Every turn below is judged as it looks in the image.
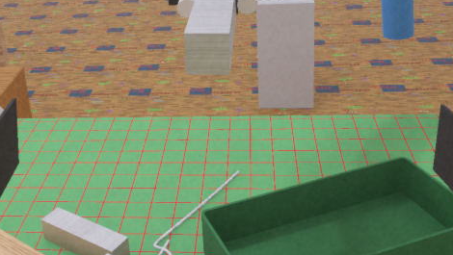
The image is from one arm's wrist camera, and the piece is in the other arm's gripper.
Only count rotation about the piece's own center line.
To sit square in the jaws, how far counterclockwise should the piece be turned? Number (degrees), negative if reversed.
4
